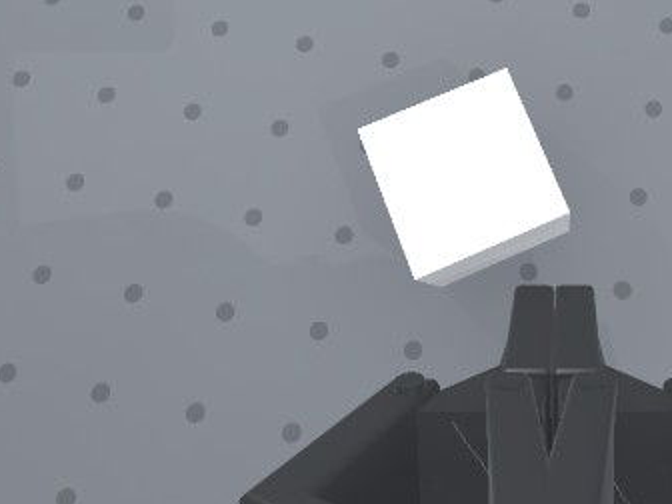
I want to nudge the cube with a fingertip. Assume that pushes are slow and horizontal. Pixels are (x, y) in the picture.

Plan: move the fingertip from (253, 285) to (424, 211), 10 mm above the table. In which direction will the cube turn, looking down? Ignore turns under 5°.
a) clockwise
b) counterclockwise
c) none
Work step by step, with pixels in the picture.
In the picture, it goes mostly right.
The center of mass is at (471, 184). Projected to the push's height, it's at (475, 189).
The push's line passes through the center of mass.
Pushing right, through the center of mass, slides it with almost no turn.
Answer: c
